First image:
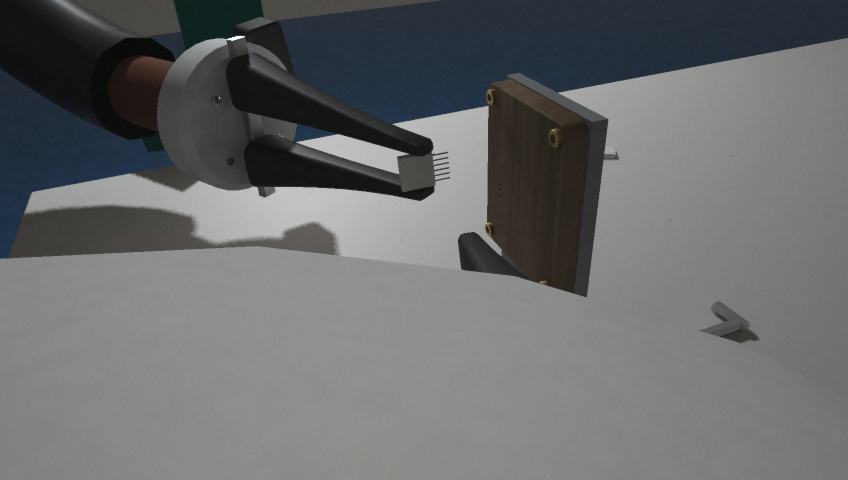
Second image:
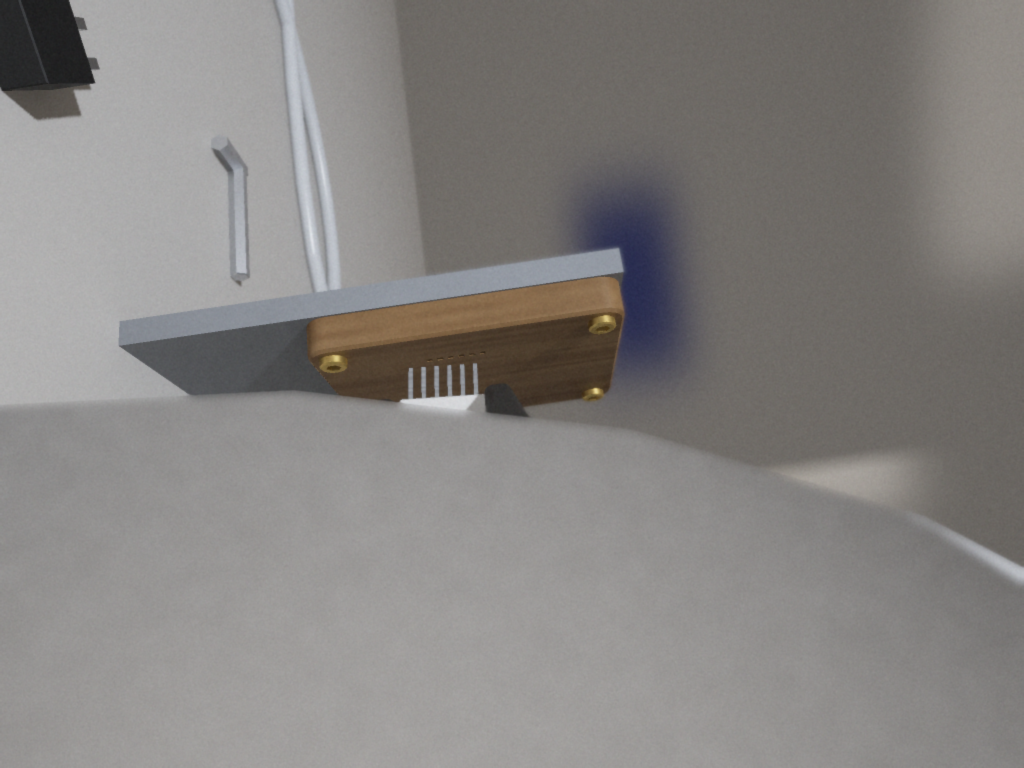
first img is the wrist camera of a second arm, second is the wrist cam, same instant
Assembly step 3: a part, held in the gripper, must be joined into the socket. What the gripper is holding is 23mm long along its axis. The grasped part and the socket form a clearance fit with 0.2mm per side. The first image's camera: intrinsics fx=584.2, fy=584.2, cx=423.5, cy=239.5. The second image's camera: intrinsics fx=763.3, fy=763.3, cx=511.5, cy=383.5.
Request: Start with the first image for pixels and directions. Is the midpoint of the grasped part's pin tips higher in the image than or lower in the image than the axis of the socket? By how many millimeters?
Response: higher, 11.6 mm

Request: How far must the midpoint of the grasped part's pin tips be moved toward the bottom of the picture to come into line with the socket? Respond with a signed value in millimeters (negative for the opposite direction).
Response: 11.6

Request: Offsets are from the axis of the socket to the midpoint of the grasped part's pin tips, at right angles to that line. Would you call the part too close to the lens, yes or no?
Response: No

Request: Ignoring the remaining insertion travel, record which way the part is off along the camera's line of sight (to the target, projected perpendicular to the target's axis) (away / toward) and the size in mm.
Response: Away, 24.5 mm

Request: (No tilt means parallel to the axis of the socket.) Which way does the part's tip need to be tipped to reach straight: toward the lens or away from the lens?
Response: Away from the lens, by 8°.

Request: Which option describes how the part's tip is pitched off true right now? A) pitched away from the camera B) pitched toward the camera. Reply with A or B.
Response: B
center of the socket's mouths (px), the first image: (500, 182)
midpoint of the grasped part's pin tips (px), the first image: (448, 164)
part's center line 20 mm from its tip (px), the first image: (405, 173)
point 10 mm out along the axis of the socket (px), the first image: (478, 186)
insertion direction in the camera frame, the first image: [0.94, -0.21, 0.26]
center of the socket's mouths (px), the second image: (456, 356)
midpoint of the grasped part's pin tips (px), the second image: (443, 366)
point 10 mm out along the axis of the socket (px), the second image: (460, 396)
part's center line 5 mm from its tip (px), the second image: (443, 389)
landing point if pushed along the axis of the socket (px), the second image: (436, 308)
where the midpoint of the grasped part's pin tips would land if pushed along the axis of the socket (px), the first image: (474, 160)

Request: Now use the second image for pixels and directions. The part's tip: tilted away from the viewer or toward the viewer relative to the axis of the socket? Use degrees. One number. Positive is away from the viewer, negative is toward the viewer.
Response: 6
